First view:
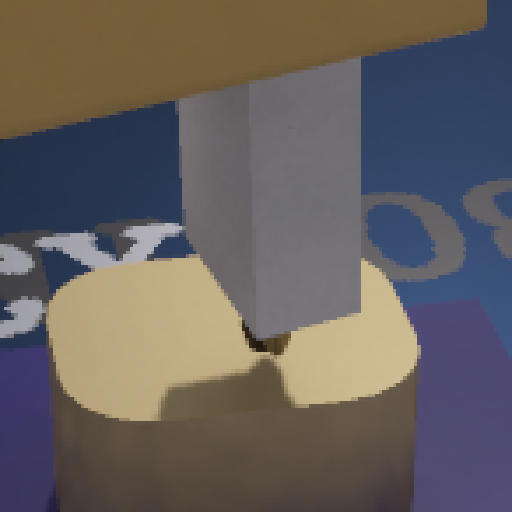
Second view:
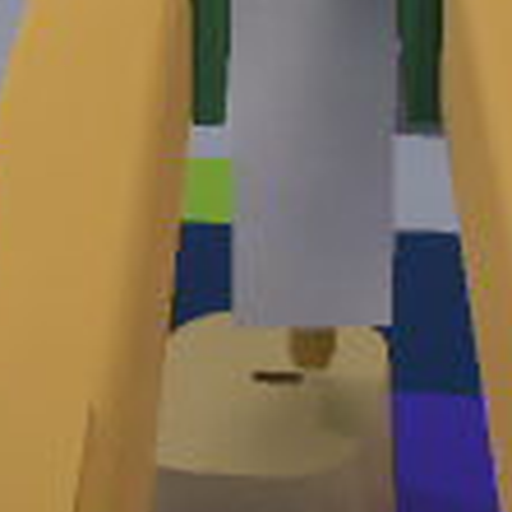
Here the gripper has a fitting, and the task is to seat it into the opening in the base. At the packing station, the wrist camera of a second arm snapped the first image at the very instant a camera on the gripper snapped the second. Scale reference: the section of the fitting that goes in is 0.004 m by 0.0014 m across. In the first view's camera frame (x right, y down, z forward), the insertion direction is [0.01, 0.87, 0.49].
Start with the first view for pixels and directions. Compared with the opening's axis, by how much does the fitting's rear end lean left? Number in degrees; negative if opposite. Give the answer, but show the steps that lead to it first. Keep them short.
Tip at [272, 346]
10 mm back along its center line: [268, 214]
If it were straight, that would be at [273, 209]
The difference has a component of 4.5 px left
At about 16.57 px/mm, that's 4.5 / 16.57 = 0.3 mm
Its rear end leans asin(0.3 / 10) = 2° that way, so its tip points right
=> 2
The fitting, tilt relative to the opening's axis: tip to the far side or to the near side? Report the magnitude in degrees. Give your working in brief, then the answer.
If it were straight, the fitting would be seen about 56° from end-on
It's seen about 52° from end-on
Its rear end leans 56 - 52 = 4° to the near side, so its tip points to the far side
=> far side, 4 degrees
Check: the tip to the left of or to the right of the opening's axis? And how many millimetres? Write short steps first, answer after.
Tip at [272, 346], opening at [257, 334]
Gap along the axis ≈ 0.9 mm
Pushed straight in, it lands at [272, 357]
Its miss has a component of 15.2 px right
Scale that way ≈ 15.75 px/mm
Offset = 15.2 / 15.75 = 1.0 mm
=> right, 1.0 mm
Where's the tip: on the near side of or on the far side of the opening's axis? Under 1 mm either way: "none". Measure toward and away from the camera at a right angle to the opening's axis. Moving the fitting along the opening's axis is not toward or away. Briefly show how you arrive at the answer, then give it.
The first view: tip at [272, 346], opening at [257, 334]
The second view: tip at [312, 367], opening at [277, 377]
Let g be the gap along the axis, d the offset away from the first view's camera, and s the offset to the right in the first view
s ≈ 1.0 mm
In the first view it looks -0.8 mm out along the axis: 0.83 g + 0.56 d = -0.8
In the second view it looks 2.8 mm across the axis (right is positive): -0.91 d + 0.42 s = 2.8
Solving: g = 0.8 mm, d = -2.6 mm
=> near side
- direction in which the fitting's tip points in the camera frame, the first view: [0.04, 0.84, 0.54]
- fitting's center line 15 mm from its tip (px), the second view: [313, 194]
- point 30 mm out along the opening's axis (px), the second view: [258, 16]
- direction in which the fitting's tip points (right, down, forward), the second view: [0.00, 0.96, 0.28]
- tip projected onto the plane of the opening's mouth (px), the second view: [312, 376]
